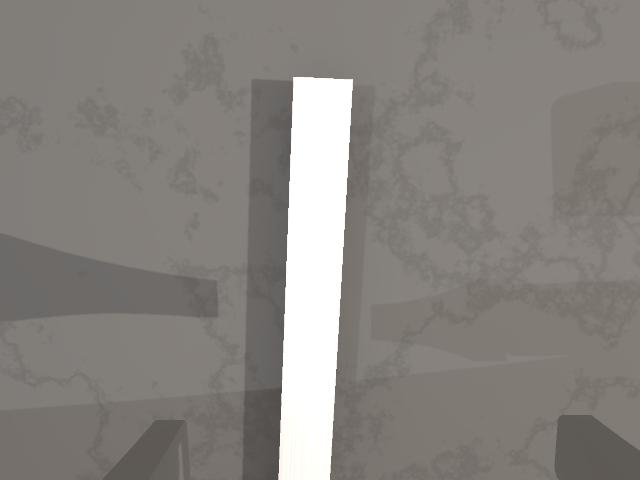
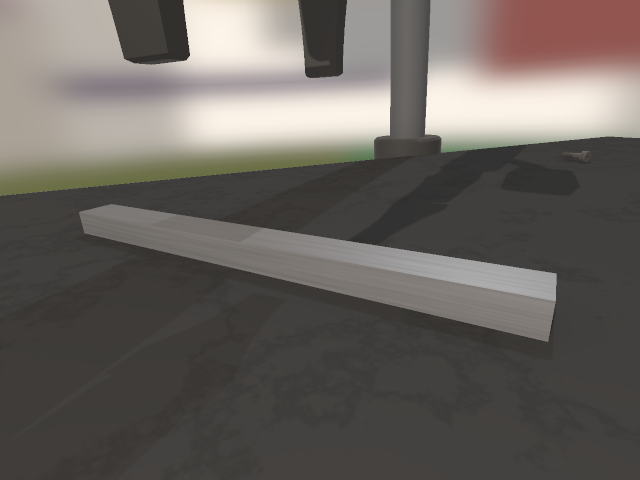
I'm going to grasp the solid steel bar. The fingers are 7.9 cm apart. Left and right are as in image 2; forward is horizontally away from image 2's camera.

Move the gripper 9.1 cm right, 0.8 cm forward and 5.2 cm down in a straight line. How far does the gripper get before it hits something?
All the way
